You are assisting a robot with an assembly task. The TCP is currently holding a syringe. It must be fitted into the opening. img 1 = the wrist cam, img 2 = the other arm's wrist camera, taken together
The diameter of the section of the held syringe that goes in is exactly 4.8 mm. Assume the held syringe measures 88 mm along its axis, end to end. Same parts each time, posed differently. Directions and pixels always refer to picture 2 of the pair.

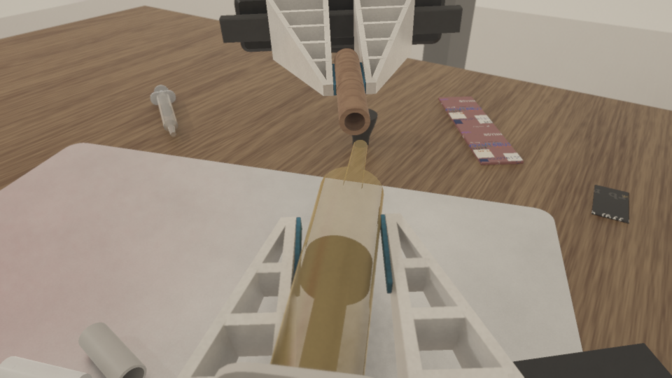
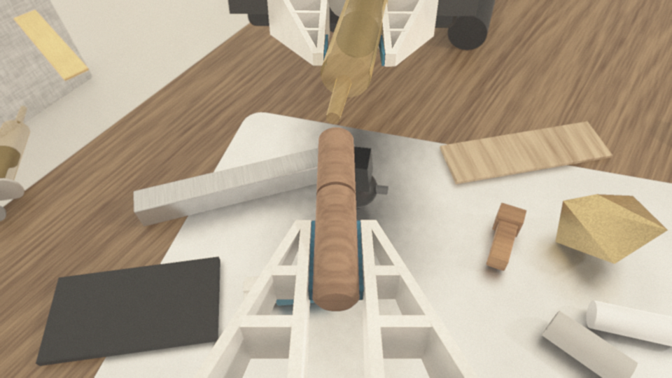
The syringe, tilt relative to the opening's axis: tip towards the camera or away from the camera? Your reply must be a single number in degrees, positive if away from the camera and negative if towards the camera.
0
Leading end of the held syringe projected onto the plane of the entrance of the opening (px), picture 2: (332, 144)
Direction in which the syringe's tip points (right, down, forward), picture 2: [-0.18, 0.72, -0.66]

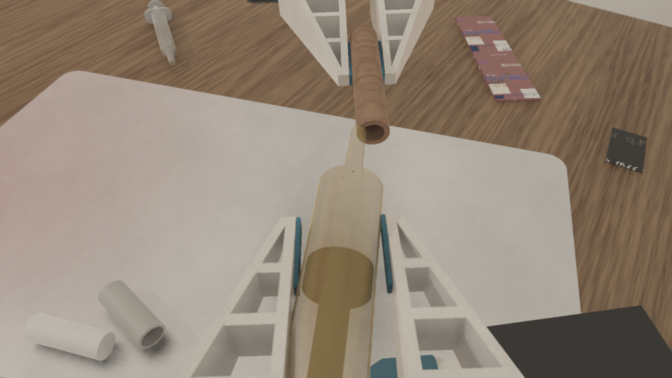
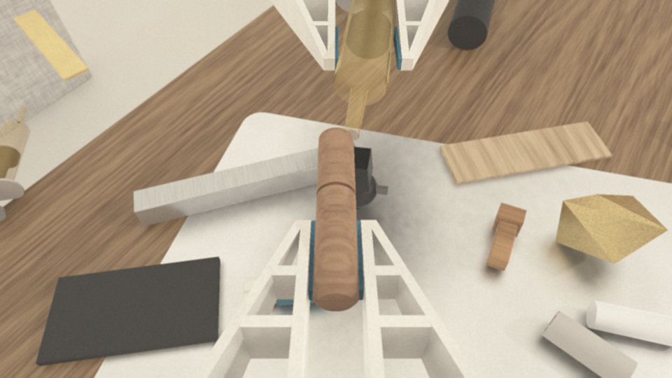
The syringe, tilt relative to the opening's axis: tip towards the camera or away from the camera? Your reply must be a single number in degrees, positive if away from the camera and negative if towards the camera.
3
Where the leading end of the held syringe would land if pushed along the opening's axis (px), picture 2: (351, 136)
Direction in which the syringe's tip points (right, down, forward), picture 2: [-0.14, 0.77, -0.62]

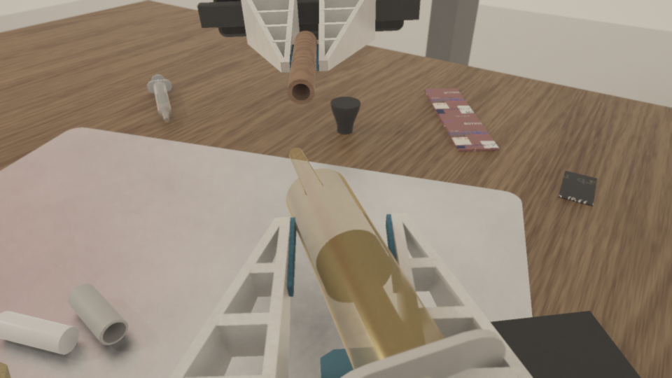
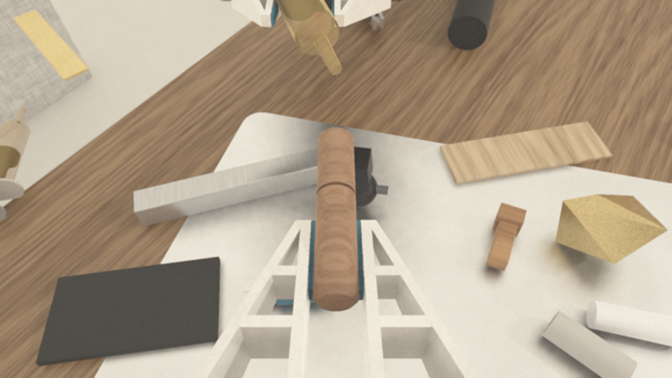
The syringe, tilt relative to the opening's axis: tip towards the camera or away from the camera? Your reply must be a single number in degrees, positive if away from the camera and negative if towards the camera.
2
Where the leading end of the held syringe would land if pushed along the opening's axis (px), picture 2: (336, 145)
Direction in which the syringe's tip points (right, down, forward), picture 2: [0.31, 0.73, -0.61]

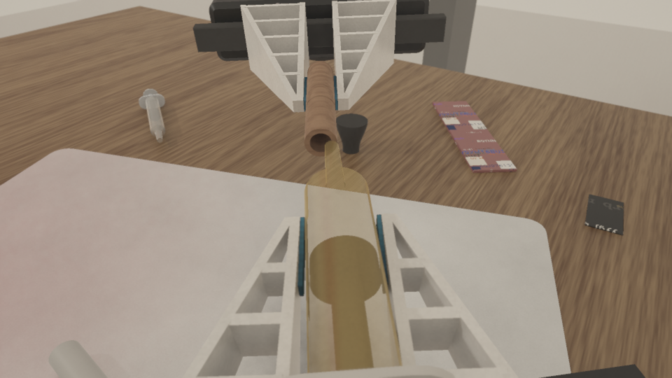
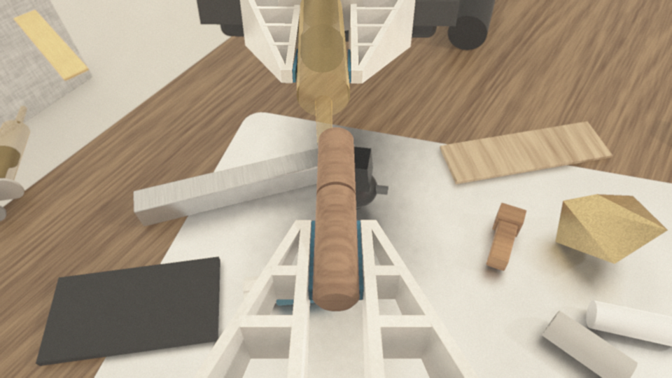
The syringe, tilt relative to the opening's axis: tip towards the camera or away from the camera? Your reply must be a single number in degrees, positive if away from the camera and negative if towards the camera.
0
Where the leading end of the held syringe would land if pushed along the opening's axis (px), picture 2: (324, 144)
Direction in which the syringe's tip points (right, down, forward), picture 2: [0.04, 0.74, -0.67]
